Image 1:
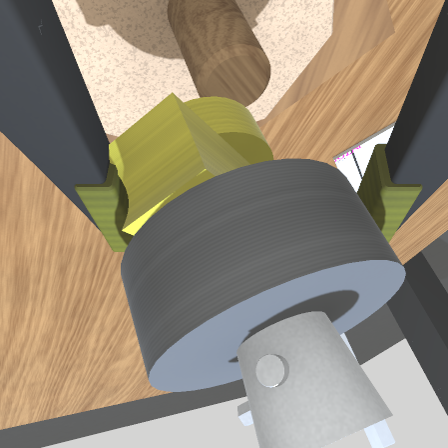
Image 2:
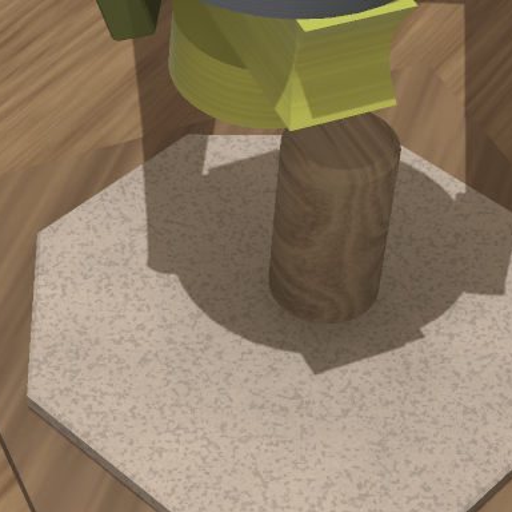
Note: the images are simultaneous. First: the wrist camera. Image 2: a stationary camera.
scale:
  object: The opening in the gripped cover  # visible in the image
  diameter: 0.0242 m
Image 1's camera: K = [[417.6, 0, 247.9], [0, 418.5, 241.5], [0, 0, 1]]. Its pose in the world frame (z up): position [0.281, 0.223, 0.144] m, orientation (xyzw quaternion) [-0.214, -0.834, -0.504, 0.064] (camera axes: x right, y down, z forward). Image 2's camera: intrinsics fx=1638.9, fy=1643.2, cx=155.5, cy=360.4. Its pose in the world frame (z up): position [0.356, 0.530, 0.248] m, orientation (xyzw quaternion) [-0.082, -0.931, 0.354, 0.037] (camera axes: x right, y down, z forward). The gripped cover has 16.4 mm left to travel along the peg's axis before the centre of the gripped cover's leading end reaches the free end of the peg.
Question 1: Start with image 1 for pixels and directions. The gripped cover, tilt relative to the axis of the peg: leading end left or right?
left
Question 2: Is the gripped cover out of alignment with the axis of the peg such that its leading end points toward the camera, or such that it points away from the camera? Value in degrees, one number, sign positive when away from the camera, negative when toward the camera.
-1
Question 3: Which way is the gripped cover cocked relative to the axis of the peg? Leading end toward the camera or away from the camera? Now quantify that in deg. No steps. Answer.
toward, 1°
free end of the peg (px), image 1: [236, 84]
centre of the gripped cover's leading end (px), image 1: [199, 146]
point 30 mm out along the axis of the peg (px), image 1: [273, 160]
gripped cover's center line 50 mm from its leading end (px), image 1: [272, 313]
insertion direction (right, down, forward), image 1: [-0.32, -0.81, 0.48]
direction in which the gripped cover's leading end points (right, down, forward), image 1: [-0.36, -0.81, 0.46]
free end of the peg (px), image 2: [341, 136]
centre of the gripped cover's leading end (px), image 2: [259, 68]
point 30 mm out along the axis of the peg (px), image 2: [358, 1]
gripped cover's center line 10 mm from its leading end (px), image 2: [265, 22]
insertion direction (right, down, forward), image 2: [-0.01, 0.67, 0.75]
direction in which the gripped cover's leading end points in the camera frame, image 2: [-0.05, 0.65, 0.76]
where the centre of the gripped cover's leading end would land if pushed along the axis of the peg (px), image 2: [254, 139]
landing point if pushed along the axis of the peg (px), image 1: [184, 106]
